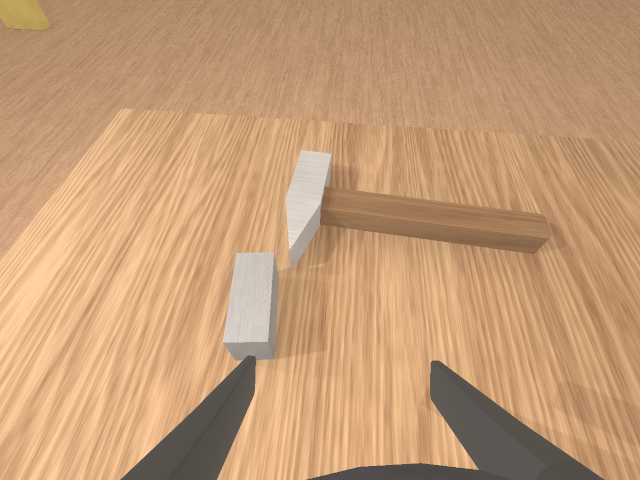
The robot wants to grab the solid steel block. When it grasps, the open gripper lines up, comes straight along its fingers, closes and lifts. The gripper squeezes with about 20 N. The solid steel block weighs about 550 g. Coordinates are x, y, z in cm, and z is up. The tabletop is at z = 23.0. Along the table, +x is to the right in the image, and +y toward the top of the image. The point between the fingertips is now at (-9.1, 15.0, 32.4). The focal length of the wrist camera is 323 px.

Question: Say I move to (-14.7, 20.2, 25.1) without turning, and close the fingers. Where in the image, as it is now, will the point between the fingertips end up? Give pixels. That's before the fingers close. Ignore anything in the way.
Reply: (251, 323)

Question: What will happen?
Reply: It's held firmly, and lifts cleanly.

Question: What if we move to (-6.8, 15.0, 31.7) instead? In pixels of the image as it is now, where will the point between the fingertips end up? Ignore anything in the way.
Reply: (393, 380)

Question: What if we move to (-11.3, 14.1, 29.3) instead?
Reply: (293, 412)

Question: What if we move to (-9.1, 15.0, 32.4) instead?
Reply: (342, 377)

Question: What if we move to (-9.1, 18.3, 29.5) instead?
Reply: (336, 326)
